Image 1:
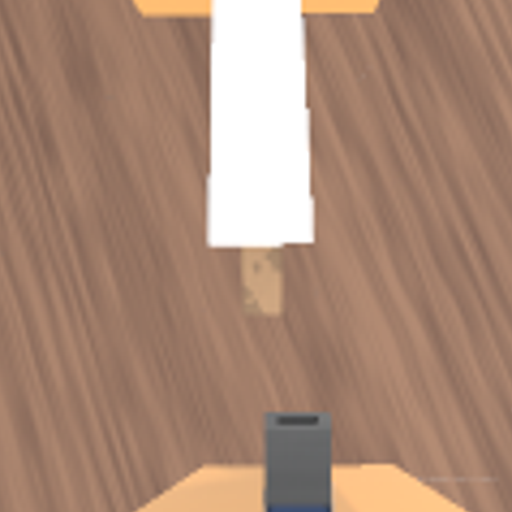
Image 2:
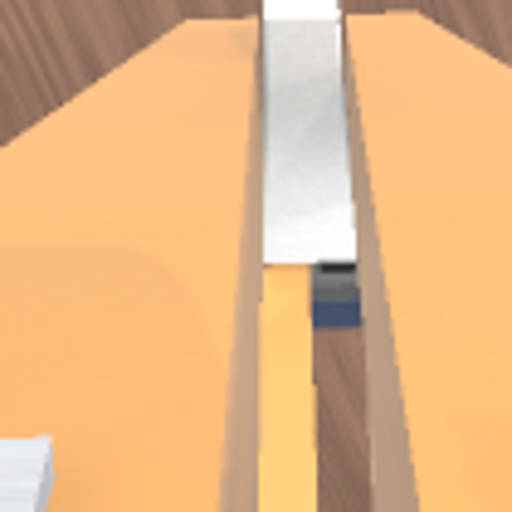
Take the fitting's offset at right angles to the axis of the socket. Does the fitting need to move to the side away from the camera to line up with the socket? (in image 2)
Yes
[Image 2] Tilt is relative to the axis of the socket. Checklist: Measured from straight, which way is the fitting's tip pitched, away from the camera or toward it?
The tip is pitched 3° toward the camera.
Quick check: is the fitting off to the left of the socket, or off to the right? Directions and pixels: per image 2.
It's off to the left.
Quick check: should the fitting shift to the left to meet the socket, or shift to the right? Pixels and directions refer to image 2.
It should shift to the right.
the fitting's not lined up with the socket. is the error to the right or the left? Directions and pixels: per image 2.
to the left
